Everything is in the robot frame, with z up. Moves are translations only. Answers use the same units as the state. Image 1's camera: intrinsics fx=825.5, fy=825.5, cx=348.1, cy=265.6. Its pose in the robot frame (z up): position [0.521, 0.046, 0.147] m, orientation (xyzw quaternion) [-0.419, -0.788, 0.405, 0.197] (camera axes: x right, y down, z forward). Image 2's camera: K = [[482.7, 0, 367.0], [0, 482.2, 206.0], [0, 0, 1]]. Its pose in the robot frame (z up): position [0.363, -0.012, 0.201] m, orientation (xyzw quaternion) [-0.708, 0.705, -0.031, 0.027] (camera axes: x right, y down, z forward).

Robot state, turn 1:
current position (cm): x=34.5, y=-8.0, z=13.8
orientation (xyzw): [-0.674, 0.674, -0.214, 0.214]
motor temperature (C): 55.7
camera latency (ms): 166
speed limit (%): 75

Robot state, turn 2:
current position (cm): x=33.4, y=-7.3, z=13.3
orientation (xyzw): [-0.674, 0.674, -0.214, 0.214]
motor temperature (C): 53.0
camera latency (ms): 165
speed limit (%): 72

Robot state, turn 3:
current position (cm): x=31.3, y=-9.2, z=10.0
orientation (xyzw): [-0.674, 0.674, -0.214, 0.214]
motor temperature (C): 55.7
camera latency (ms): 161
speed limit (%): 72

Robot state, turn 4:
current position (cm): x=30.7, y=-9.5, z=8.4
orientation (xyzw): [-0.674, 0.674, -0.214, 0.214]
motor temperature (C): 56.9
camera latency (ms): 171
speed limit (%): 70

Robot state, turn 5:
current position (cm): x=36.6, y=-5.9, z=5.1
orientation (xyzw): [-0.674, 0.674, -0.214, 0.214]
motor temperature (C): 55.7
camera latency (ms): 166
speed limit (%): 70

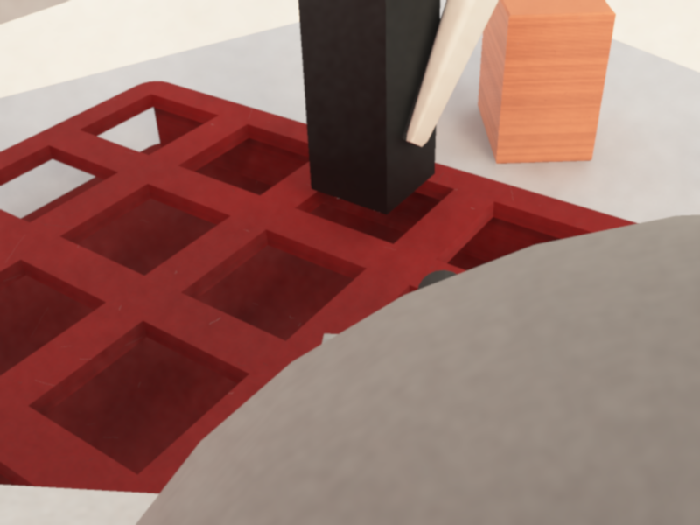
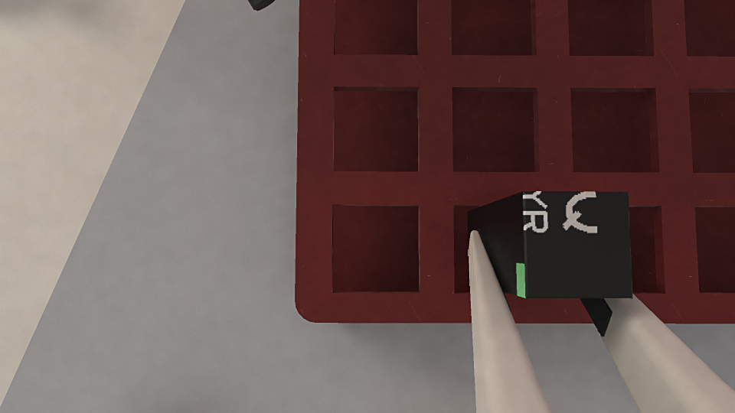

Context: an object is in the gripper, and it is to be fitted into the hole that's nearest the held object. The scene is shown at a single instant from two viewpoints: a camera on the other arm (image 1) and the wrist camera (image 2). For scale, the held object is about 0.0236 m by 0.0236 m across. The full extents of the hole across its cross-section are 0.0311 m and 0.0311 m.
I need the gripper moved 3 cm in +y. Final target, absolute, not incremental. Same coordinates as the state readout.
x=36.6, y=-2.9, z=5.1
